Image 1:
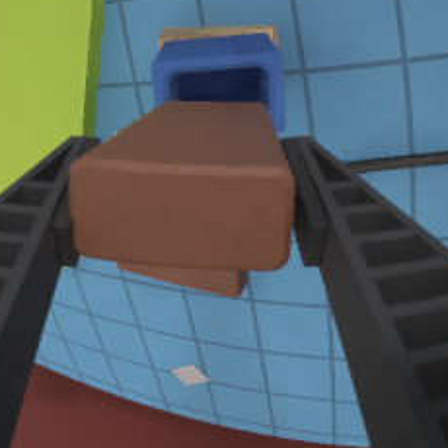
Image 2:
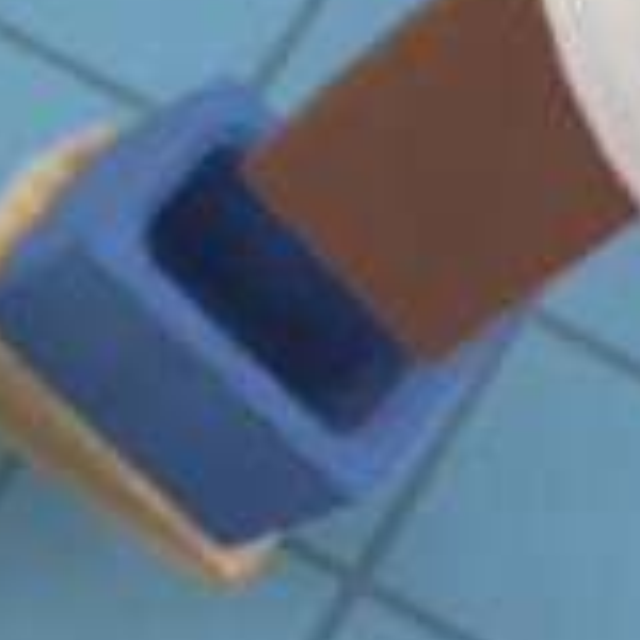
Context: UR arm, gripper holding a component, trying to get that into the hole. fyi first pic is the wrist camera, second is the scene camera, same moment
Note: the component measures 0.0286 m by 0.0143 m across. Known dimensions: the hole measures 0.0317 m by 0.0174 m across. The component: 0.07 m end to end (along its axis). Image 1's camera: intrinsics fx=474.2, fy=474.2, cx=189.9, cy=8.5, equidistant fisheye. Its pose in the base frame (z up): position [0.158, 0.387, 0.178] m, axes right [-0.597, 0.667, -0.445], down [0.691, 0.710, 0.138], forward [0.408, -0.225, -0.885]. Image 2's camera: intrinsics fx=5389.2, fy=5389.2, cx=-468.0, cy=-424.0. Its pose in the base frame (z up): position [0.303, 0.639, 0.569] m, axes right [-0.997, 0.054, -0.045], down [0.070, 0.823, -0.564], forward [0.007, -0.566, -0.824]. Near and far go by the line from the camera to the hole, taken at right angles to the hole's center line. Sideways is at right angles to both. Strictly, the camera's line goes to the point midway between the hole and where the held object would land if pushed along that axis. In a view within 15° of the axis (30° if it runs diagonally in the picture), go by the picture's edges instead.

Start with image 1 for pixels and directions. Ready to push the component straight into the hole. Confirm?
No. Swing the component's back end 4 degrees right and 11 degrees farther from the camera, pivoting on its tip. Roll it 6 degrees counterclockwise, as seen from its back end. Shift the component 1.9 mm right. Then push it straight in.
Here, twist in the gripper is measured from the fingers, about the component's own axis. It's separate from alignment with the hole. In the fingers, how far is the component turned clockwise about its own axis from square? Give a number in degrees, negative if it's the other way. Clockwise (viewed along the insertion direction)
1
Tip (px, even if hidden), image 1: [213, 127]
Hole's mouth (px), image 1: [219, 98]
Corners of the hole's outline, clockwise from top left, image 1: [166, 75], [268, 66], [271, 119], [172, 127]
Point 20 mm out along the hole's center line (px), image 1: [220, 119]
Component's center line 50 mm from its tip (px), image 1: [194, 177]
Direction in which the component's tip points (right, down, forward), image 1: [0.11, 0.08, 0.99]
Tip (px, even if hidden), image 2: [365, 233]
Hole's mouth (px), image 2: [293, 284]
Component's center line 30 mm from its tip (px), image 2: [511, 120]
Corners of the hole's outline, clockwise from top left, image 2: [231, 125], [447, 328], [355, 446], [137, 240]
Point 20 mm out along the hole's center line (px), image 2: [370, 247]
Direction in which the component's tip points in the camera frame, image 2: [-0.35, 0.47, 0.81]
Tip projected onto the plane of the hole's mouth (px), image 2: [274, 277]
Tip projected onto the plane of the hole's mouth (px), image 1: [213, 101]
